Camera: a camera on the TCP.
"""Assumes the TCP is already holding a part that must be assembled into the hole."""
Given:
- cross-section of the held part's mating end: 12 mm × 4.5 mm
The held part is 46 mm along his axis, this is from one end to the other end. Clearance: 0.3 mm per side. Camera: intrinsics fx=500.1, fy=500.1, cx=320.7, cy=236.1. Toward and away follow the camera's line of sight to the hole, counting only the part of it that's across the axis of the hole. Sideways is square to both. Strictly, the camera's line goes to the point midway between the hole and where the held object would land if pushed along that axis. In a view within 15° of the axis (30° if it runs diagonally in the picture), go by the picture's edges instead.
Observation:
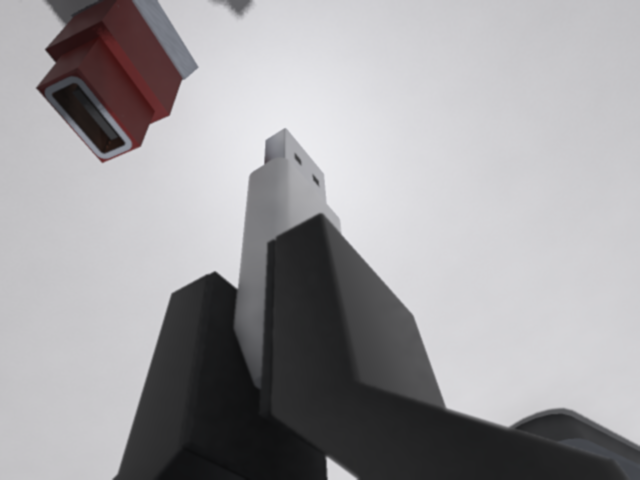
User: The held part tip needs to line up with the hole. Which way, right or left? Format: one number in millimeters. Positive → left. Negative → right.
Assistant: 34.3
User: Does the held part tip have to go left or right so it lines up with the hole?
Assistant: Left
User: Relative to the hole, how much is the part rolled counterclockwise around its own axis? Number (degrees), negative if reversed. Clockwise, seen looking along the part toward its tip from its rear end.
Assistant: 11
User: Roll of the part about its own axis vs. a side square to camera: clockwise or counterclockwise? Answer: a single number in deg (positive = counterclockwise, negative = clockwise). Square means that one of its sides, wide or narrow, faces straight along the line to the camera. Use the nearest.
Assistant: 35
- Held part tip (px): (295, 157)
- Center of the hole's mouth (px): (90, 120)
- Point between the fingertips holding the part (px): (297, 305)
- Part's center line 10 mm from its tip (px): (296, 192)
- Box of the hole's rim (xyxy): [49, 81, 127, 154]
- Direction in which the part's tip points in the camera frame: [-0.05, -0.68, 0.73]
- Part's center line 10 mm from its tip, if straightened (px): (296, 192)
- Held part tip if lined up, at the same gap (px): (87, 125)
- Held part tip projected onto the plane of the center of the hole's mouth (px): (295, 152)
